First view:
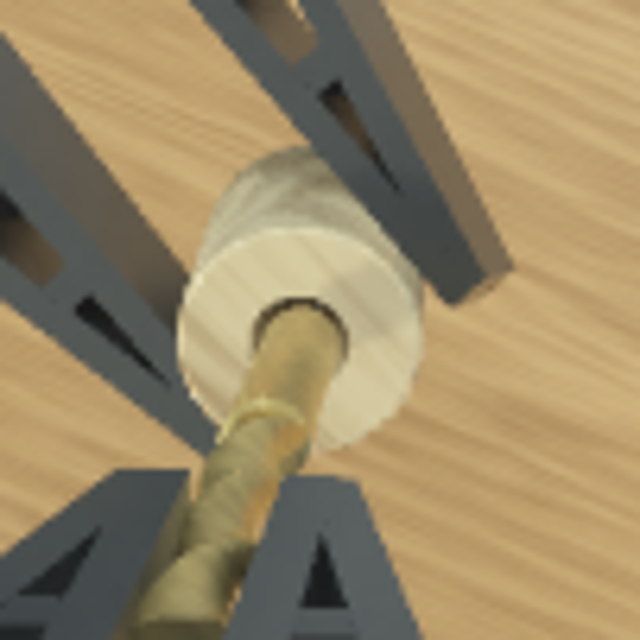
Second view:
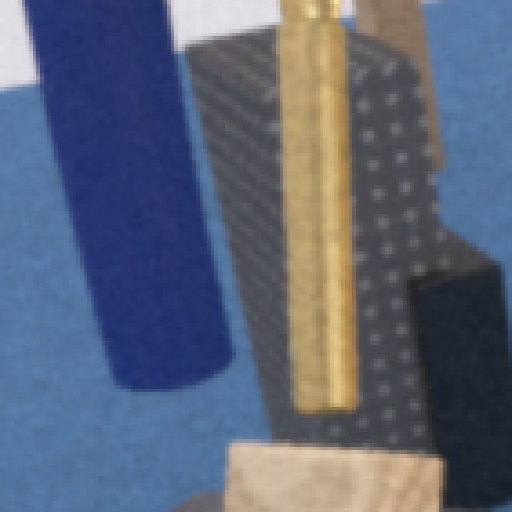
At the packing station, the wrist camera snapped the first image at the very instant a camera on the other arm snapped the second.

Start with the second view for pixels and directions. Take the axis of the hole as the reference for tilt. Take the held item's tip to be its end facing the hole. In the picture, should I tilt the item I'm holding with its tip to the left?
Yes
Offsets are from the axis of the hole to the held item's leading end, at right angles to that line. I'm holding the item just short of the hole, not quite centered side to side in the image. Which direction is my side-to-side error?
Leftward.
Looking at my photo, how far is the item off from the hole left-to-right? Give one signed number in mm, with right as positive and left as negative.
-1 mm
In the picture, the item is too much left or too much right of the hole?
Too much left
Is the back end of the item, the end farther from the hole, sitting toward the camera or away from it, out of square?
Toward the camera
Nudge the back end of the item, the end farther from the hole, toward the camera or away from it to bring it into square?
Away from it
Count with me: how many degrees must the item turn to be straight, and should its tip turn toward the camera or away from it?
6 degrees, toward the camera.
